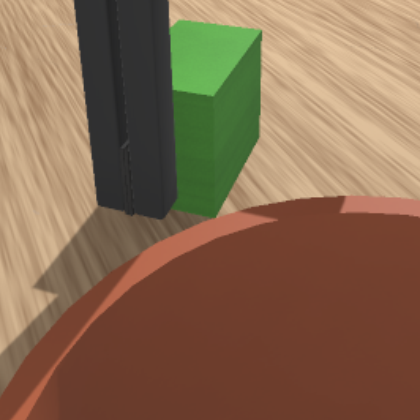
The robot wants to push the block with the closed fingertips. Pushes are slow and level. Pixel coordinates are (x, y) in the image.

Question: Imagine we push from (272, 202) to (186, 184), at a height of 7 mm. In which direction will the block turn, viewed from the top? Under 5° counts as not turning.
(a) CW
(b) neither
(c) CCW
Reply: a

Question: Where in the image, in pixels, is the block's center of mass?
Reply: (195, 112)

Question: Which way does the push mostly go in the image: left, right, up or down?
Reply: left
